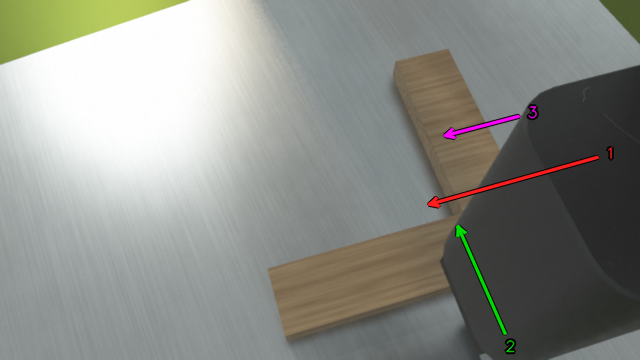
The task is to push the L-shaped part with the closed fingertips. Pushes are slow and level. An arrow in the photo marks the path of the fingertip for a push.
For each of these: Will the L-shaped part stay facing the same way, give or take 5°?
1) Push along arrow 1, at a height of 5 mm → Yes.
